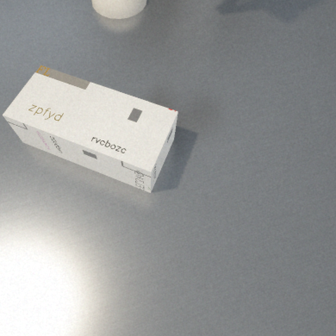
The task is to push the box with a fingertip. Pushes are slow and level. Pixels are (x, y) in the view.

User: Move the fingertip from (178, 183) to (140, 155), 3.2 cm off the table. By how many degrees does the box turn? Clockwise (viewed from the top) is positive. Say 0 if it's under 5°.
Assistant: 0
